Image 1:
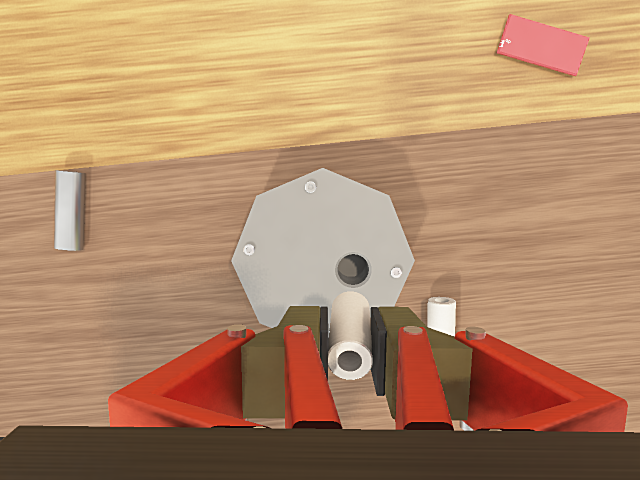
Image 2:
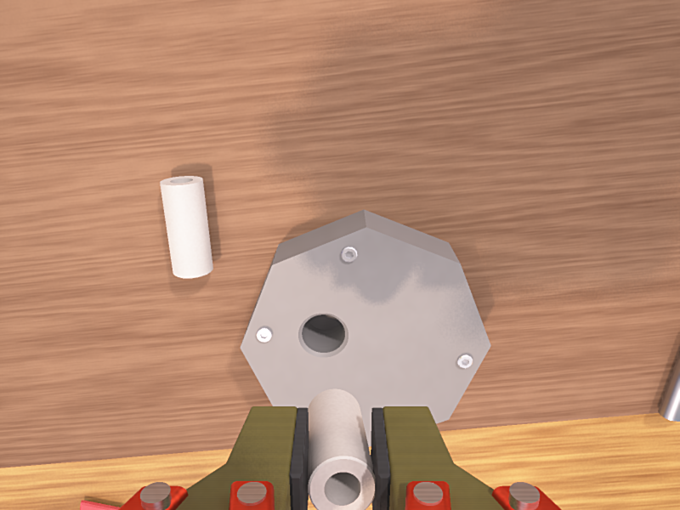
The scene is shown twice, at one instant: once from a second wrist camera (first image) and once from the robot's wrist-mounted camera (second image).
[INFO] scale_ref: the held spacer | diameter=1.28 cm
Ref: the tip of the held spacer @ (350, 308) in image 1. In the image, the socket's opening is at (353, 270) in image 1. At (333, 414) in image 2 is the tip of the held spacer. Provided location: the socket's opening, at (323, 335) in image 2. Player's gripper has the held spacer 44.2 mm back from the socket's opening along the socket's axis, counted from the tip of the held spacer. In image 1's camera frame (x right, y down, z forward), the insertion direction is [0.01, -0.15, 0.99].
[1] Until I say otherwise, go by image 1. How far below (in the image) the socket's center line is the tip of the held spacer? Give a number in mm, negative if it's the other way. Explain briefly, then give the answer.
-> Leading end at (350, 308), socket at (353, 270)
Gap along the axis ≈ 44.2 mm
Pushed straight in, it lands at (344, 277)
Its miss has a component of 7.8 px toward the bottom of the picture
Scale that way ≈ 2.23 px/mm
Offset = 7.8 / 2.23 = 3.5 mm
Answer: 3.5

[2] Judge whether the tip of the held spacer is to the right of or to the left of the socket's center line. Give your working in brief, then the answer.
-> Leading end at (350, 308), socket at (353, 270)
Gap along the axis ≈ 44.2 mm
Pushed straight in, it lands at (344, 277)
Its miss has a component of 8.8 px left
Scale that way ≈ 2.28 px/mm
Offset = 8.8 / 2.28 = 3.9 mm
Answer: left

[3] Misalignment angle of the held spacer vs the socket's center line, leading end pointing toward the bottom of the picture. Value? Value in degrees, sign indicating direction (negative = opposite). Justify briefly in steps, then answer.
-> Leading end at (350, 308)
30 mm back along its center line: (349, 360)
If it were straight, that would be at (357, 341)
The difference has a component of 19.8 px toward the bottom of the picture
At about 3.48 px/mm, that's 19.8 / 3.48 = 5.7 mm
Its rear end leans asin(5.7 / 30) = 11° that way, so its leading end points toward the top of the picture
Answer: -11

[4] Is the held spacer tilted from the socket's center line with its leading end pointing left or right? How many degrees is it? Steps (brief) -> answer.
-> Leading end at (350, 308)
30 mm back along its center line: (349, 360)
If it were straight, that would be at (357, 341)
The difference has a component of 7.2 px left
At about 3.66 px/mm, that's 7.2 / 3.66 = 2.0 mm
Its rear end leans asin(2.0 / 30) = 4° that way, so its leading end points right
Answer: right, 4°

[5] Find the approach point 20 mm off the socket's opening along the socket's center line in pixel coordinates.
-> (356, 281)

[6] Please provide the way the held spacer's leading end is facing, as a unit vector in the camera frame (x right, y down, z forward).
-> [0.07, -0.33, 0.94]

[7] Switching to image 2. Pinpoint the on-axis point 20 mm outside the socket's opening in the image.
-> (321, 370)

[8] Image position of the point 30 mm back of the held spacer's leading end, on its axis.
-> (342, 488)

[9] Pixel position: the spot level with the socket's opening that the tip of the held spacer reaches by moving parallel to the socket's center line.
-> (335, 325)
